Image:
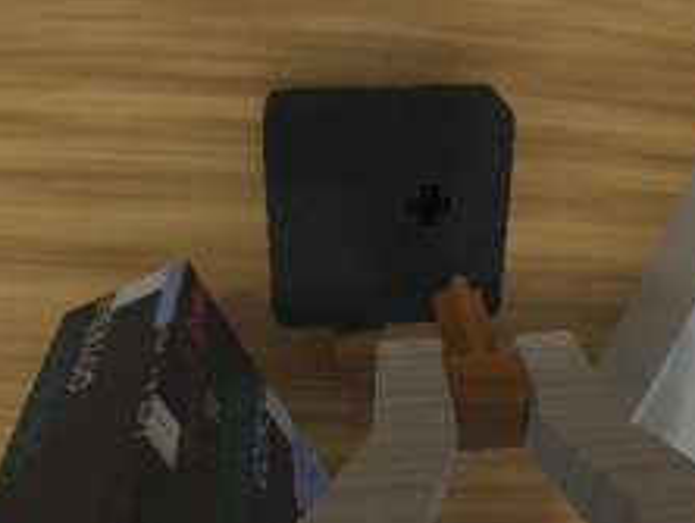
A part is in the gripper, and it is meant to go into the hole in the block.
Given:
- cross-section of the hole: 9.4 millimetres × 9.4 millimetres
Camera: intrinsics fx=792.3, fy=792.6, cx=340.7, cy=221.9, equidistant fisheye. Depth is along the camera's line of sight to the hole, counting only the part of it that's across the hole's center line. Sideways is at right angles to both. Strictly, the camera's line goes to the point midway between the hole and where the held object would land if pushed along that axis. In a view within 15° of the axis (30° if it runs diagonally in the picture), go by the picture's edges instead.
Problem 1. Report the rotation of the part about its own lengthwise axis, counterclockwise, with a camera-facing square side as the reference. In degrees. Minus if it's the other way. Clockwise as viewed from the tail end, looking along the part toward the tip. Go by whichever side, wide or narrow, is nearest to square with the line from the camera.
-15.8

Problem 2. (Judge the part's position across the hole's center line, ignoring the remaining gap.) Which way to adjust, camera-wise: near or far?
Near.
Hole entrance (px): (428, 205)
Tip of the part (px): (456, 295)
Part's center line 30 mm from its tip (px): (486, 407)
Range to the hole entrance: 16.6 cm
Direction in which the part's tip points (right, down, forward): [-0.03, -0.48, 0.88]
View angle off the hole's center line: 26.2°
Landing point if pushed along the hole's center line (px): (431, 224)
